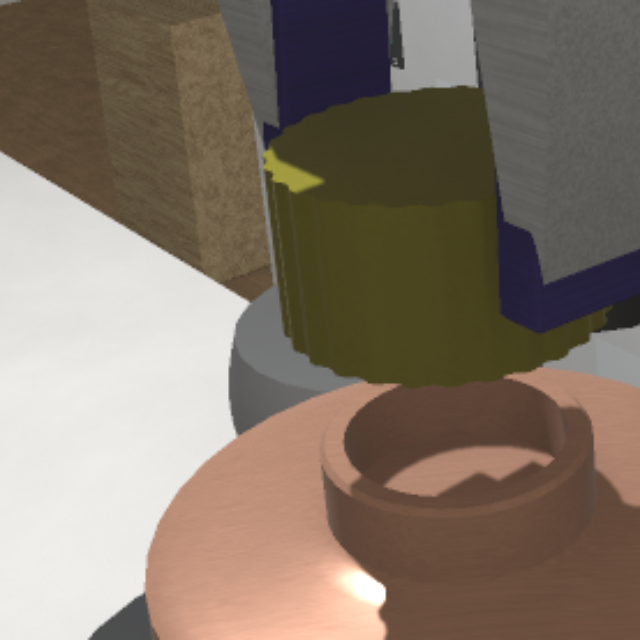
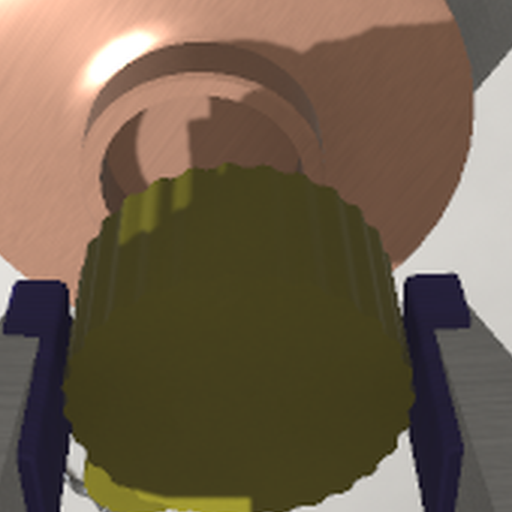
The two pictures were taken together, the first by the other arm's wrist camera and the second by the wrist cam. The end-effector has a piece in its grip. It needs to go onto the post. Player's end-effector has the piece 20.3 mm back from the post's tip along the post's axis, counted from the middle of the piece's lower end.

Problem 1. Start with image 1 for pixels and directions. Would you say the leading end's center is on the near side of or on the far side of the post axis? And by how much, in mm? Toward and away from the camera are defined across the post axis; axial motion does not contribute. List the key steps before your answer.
Image 1: leading end at (446, 303), post at (455, 430)
Image 2: leading end at (236, 292), post at (201, 183)
Let g be the gap along the axis, d the offset away from image 1's camera, and s the offset to the right in image 1
s ≈ 0.3 mm
In image 1 it looks 14.6 mm out along the axis: 0.86 g + 0.52 d = 14.6
In image 2 it looks 4.7 mm across the axis (right is positive): -0.84 d + 0.55 s = 4.7
Solving: g = 20.2 mm, d = -5.4 mm
Final answer: Near side, 5.4 mm
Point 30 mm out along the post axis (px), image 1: (435, 210)
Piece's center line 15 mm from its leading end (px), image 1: (435, 185)
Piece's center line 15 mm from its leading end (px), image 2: (238, 375)
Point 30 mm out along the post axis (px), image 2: (198, 326)
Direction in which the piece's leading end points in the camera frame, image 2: [-0.04, -0.40, 0.92]
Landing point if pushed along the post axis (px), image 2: (234, 200)
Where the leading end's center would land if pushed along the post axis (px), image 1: (459, 454)

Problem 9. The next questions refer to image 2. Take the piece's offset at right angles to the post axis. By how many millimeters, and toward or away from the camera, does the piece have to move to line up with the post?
2.8 mm toward the camera.

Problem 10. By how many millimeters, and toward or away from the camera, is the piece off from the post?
2.8 mm away from the camera.
